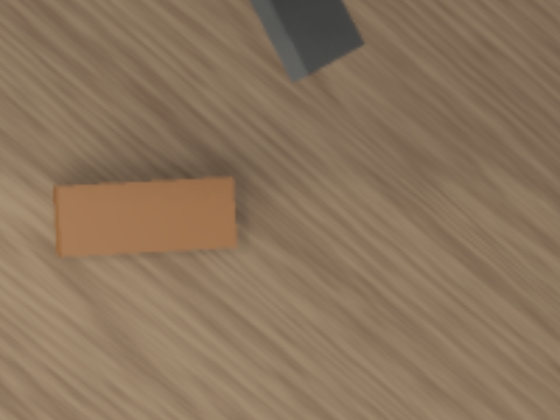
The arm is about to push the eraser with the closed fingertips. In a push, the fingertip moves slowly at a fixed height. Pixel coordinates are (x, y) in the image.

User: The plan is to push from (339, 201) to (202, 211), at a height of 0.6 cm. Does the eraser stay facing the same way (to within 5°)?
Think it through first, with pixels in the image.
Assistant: In the image, it goes mostly left.
The center of mass is at (144, 216).
The push's line passes through the center of mass.
Pushing left, through the center of mass, slides it with almost no turn.
Answer: Yes
